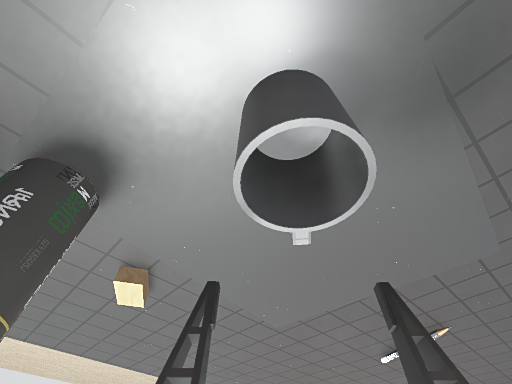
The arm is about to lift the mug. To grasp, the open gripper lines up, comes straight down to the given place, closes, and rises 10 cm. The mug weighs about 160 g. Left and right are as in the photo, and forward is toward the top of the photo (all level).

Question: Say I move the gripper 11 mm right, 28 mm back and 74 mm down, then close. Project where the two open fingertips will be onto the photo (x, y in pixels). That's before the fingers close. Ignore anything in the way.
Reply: [249, 216] and [344, 216]

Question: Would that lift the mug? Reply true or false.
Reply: true
